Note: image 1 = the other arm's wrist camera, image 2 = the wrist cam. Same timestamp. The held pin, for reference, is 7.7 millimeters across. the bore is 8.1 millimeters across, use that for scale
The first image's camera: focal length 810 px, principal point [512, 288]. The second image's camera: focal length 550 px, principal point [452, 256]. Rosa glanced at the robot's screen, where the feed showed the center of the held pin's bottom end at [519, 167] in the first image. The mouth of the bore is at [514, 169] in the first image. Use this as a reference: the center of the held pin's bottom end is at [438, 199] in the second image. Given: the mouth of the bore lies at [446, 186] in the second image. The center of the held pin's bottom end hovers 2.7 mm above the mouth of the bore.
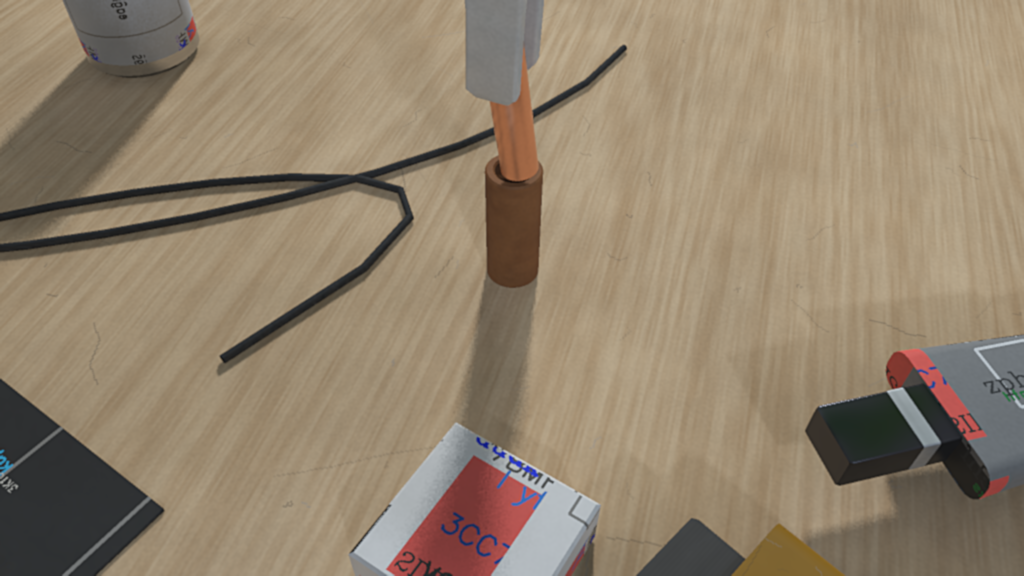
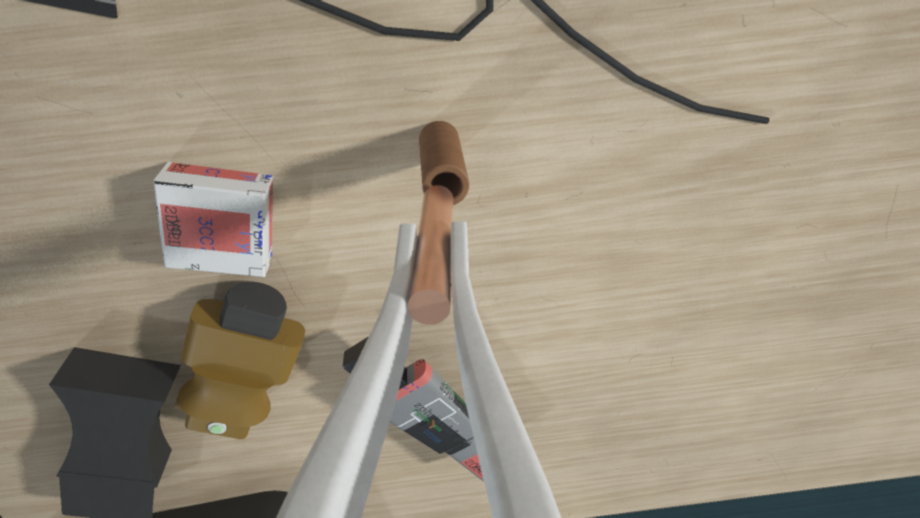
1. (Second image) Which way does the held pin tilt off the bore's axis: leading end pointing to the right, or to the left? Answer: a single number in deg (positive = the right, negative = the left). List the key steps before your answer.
Leading end at [438, 199]
30 mm back along its center line: [433, 258]
If it were straight, that would be at [446, 269]
The difference has a component of 11.5 px to the left
At about 4.81 px/mm, that's 11.5 / 4.81 = 2.4 mm
Its rear end leans asin(2.4 / 30) = 5° that way, so its leading end points to the right
=> 5
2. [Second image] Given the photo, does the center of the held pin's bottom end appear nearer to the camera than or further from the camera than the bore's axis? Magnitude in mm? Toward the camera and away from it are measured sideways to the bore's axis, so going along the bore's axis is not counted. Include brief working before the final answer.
The second image: leading end at [438, 199], bore at [446, 186]
The first image: leading end at [519, 167], bore at [514, 169]
Let g be the gap along the axis, d the offset away from the second image's camera, and s the offset to the right in the second image
s ≈ -2.4 mm
In the second image it looks 2.9 mm out along the axis: 0.47 g + 0.88 d + 0.02 s = 2.9
In the first image it looks 0.3 mm out along the axis: 0.77 g - 0.17 d + 0.61 s = 0.3
Solving: g = 2.7 mm, d = 1.9 mm
=> further, 1.9 mm
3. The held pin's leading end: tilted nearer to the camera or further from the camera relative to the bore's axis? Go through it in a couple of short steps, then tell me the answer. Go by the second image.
Leading end at [438, 199]
30 mm back along its center line: [433, 258]
If it were straight, that would be at [446, 269]
The difference has a component of 12.2 px nearer to the camera
At about 3.89 px/mm, that's 12.2 / 3.89 = 3.1 mm
Its rear end leans asin(3.1 / 30) = 6° that way, so its leading end points further from the camera
=> further
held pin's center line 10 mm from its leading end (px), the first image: [514, 129]
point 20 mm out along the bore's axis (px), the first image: [515, 86]
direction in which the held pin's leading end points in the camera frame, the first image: [0.11, 0.63, 0.77]
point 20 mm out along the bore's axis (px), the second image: [452, 228]
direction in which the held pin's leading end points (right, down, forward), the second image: [0.01, -0.49, 0.87]
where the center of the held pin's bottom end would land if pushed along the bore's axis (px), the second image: [437, 194]
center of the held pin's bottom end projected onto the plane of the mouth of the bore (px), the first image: [519, 178]
